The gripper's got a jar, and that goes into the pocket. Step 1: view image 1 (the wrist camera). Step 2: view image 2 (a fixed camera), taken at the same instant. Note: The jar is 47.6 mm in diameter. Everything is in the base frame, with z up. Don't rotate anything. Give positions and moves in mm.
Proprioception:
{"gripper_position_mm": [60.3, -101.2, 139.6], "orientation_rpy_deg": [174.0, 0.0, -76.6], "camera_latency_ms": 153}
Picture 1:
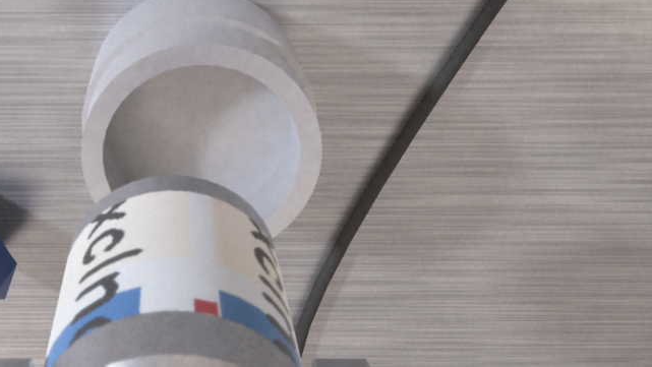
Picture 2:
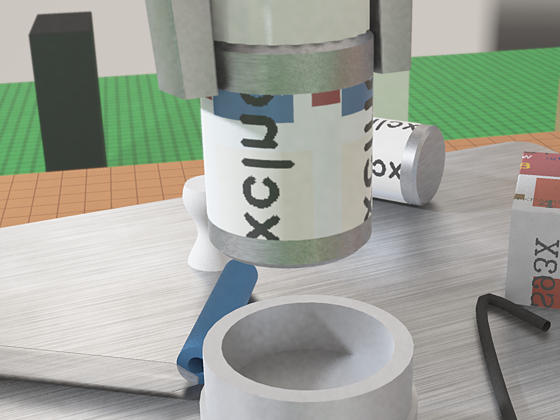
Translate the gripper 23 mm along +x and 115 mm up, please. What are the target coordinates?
[83.3, -101.2, 254.6]
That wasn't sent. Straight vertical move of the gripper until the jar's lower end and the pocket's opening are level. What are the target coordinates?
[60.3, -101.2, 98.9]
